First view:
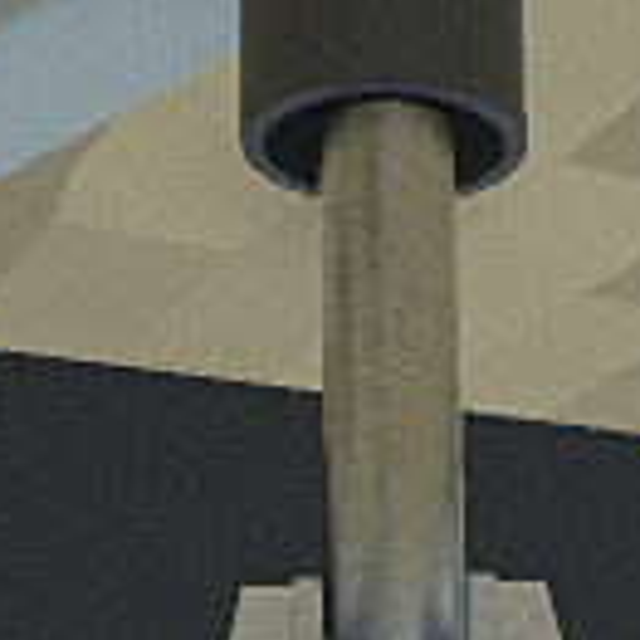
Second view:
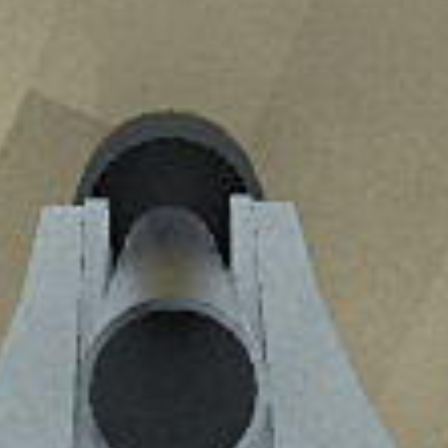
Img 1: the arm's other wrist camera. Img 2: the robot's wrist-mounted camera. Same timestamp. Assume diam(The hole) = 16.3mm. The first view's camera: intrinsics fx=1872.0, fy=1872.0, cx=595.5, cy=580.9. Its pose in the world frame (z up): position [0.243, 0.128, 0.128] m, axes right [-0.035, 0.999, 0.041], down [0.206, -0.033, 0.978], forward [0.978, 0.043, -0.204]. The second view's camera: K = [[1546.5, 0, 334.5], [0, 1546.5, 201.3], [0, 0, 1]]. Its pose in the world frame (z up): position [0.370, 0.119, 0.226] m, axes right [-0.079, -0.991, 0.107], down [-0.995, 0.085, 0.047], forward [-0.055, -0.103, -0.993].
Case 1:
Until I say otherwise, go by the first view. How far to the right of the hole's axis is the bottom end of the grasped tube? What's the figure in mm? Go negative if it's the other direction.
0
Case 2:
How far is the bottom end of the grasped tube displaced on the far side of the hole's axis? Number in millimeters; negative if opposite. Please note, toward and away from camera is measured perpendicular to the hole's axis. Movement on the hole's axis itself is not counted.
-3
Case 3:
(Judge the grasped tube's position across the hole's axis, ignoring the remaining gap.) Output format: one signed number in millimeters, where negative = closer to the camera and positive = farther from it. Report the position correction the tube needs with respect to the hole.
3
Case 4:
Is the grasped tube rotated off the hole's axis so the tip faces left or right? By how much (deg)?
right, 0.1 degrees
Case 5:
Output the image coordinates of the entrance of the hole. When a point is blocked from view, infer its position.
(385, 148)
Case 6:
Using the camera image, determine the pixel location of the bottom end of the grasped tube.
(387, 130)
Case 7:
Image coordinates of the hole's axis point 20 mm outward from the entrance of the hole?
(390, 434)
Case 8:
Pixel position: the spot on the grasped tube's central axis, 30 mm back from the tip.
(395, 577)
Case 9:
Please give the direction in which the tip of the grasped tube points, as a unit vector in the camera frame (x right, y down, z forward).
[-0.04, -0.98, 0.20]
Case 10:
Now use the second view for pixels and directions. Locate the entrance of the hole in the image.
(170, 219)
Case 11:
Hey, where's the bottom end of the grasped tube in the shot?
(169, 251)
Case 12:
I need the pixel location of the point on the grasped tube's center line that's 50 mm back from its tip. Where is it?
(171, 310)
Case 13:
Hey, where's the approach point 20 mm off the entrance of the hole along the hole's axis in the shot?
(170, 233)
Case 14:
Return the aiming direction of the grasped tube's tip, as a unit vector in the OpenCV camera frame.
[-0.11, -0.05, 0.99]
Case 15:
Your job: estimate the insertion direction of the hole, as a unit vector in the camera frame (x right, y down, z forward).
[-0.11, -0.05, 0.99]
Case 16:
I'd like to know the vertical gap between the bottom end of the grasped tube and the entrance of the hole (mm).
0 mm
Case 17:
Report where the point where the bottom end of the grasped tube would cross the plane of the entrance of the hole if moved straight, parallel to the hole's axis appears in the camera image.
(169, 251)
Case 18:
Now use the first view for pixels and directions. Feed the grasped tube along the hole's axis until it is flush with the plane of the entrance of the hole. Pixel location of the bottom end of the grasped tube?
(387, 128)
